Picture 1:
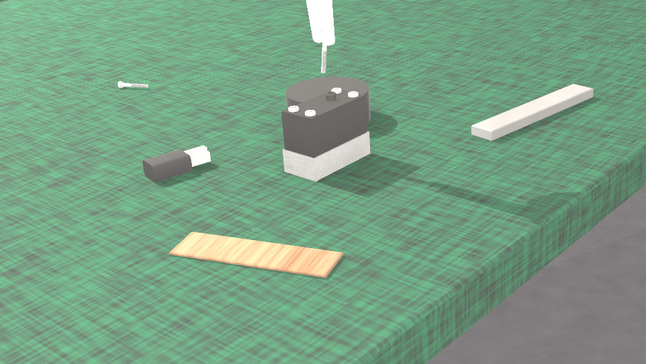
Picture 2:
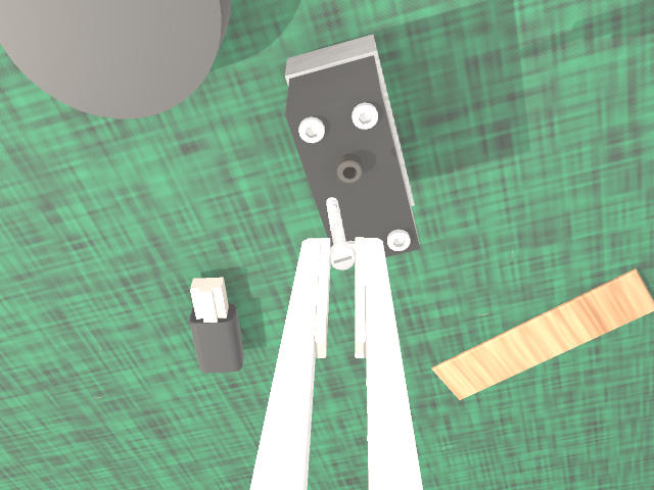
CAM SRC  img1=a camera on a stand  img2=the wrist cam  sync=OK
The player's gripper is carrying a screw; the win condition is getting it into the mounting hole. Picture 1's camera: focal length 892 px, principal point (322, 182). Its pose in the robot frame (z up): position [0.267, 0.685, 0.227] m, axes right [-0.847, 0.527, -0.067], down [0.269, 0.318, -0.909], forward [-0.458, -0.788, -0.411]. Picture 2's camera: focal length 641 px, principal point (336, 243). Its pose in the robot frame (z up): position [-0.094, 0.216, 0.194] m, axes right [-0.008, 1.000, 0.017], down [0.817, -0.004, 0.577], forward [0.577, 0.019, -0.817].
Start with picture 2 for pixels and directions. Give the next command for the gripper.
Tilt the screw's rear end 4.4° left and 4.2° farther from the camera, pivoting on its leading end. Move the screw 5 mm right and 1 mm closer to the camera. Then guide it straight in.
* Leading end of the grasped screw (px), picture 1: (323, 72)
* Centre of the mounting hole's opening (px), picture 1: (330, 93)
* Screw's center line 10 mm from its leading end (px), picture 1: (324, 57)
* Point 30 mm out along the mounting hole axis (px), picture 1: (327, 47)
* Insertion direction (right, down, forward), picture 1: [0.07, 0.91, 0.41]
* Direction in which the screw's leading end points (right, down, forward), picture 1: [-0.04, 0.90, 0.43]
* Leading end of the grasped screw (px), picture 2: (332, 202)
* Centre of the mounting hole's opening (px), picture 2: (349, 172)
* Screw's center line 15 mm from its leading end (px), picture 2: (337, 232)
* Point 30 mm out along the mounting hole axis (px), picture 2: (354, 237)
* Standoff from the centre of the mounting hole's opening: 13 mm
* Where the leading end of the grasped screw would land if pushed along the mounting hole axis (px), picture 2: (331, 177)
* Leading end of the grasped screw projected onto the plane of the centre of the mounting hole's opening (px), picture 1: (324, 91)
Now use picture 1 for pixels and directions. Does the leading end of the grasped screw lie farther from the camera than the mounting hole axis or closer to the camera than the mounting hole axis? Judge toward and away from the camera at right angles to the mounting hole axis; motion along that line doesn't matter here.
Farther
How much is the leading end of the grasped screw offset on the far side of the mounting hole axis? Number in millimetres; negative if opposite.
4
